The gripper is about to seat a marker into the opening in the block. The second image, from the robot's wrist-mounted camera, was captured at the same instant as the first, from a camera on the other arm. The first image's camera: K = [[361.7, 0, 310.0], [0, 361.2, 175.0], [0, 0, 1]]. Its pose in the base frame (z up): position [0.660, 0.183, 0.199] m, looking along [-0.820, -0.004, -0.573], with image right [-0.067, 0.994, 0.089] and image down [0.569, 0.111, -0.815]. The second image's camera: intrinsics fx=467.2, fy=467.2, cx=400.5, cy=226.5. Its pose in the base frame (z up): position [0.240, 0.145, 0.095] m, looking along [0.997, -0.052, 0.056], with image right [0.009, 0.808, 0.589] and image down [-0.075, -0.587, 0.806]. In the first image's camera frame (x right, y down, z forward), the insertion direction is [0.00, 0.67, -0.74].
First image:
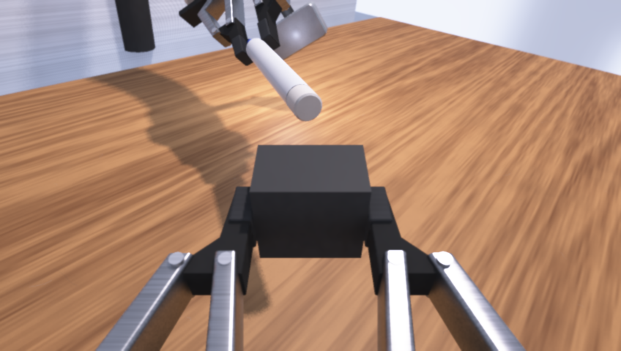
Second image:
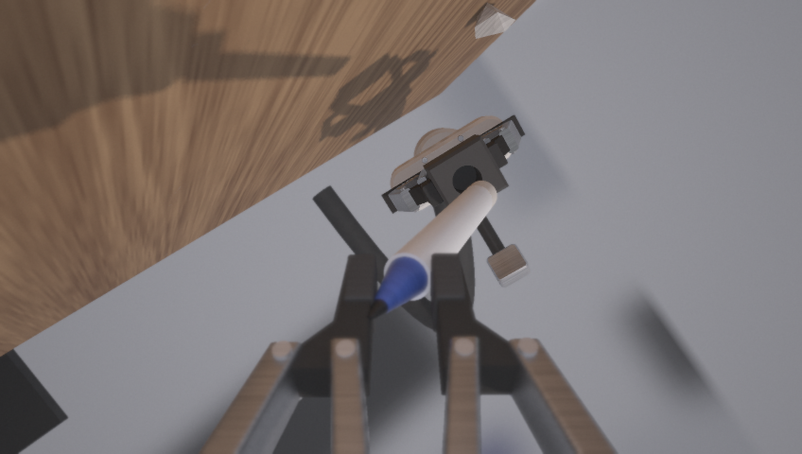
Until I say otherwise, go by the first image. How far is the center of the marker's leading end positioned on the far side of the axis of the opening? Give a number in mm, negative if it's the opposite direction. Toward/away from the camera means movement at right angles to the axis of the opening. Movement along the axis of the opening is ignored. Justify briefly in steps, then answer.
Leading end at (308, 108), opening at (308, 174)
Gap along the axis ≈ 48.9 mm
Pushed straight in, it lands at (308, 170)
Its miss has a component of 4.2 px towards the camera
Scale that way ≈ 1.79 px/mm
Offset = 4.2 / 1.79 = 2.3 mm
Final answer: -2.3

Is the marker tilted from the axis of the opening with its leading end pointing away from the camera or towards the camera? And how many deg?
7 deg towards
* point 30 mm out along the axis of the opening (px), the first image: (308, 133)
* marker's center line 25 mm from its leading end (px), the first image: (293, 90)
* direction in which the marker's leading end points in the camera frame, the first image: [0.35, 0.54, -0.77]
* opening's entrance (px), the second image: (467, 180)
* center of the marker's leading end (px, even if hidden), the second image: (482, 195)
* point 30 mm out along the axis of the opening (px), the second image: (474, 186)
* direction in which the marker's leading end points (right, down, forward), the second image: [0.36, -0.29, 0.89]
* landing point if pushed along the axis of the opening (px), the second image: (469, 183)

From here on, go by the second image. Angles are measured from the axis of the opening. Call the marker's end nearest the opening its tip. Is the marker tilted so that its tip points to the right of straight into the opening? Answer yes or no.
yes

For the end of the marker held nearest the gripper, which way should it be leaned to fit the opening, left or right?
right
